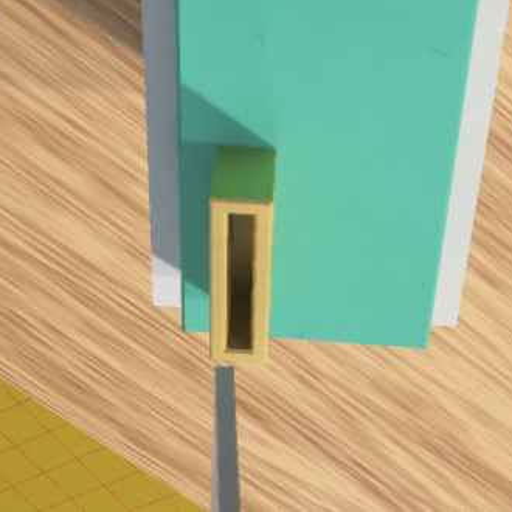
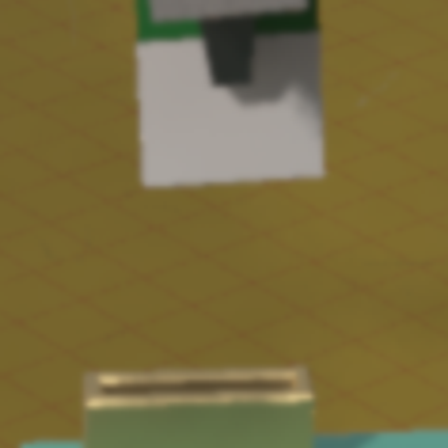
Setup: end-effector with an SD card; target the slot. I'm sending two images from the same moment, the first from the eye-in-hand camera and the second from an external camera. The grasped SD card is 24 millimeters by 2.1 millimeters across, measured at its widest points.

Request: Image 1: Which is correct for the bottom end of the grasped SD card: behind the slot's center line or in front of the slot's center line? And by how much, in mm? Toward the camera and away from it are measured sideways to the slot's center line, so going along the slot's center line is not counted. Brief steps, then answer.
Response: Image 1: leading end at (221, 434), slot at (239, 286)
Image 2: leading end at (233, 178), slot at (198, 384)
Let g be the gap along the axis, d the offset away from image 1's camera, and s the offset to the right in image 1
s ≈ -0.3 mm
In image 1 it looks 17.2 mm out along the axis: 0.66 g + 0.75 d = 17.2
In image 2 it looks 27.2 mm out along the axis: 0.88 g - 0.47 s = 27.2
Solving: g = 30.7 mm, d = -4.1 mm
Answer: In front, 4.1 mm

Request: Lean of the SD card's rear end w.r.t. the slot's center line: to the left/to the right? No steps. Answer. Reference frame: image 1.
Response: Right

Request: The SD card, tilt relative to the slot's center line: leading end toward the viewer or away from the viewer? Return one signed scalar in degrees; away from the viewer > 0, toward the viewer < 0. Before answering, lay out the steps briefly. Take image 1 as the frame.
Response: If it were straight, the SD card would be seen about 49° from end-on
It's seen about 53° from end-on
Its rear end leans 53 - 49 = 4° away from the viewer, so its leading end points toward the viewer
Answer: -4

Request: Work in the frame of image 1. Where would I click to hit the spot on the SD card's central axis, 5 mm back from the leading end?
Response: (222, 472)

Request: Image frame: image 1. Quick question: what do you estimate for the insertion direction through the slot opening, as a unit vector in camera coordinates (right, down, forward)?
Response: [0.12, -0.49, 0.86]

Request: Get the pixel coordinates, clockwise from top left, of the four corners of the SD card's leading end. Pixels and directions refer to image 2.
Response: (143, 179), (322, 168), (323, 176), (143, 188)

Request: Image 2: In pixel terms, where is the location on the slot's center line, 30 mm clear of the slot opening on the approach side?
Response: (203, 183)

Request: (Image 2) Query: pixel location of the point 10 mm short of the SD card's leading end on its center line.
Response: (231, 114)

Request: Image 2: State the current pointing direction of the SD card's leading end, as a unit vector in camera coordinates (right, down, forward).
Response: [-0.01, 0.90, 0.43]

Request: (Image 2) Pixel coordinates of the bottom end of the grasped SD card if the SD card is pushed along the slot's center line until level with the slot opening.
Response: (228, 383)

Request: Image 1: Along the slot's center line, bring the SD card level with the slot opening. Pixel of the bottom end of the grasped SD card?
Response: (239, 265)

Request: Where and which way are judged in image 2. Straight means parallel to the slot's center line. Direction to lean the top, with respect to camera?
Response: Away from the camera.

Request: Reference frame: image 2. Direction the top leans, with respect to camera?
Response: Toward the camera.
